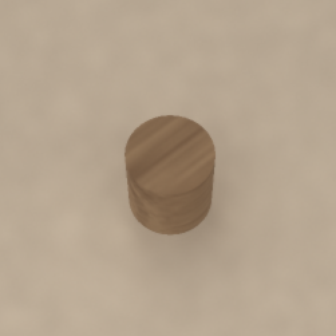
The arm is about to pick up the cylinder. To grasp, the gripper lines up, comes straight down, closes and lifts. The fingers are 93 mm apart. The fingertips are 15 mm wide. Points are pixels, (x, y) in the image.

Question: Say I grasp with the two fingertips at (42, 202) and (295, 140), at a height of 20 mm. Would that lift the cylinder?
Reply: Yes.
